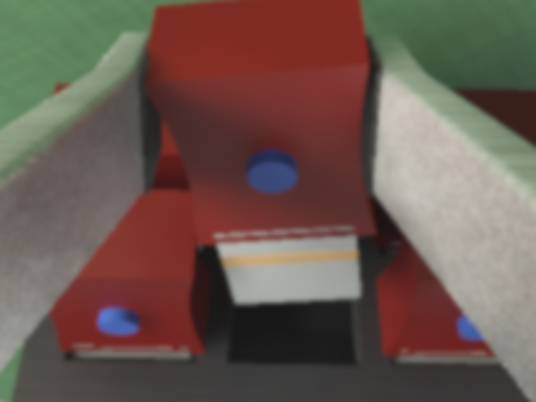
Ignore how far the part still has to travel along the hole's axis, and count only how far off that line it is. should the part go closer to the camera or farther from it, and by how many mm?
closer to the camera, 3.6 mm
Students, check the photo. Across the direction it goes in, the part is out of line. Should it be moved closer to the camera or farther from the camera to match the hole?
Closer
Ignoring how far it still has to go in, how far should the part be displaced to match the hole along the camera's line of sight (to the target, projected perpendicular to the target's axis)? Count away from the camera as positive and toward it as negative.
-3.6 mm
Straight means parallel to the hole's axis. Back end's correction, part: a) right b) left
a
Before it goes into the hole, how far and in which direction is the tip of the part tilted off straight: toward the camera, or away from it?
7° toward the camera
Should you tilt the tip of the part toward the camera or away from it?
away
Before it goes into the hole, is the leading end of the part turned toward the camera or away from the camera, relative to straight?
toward
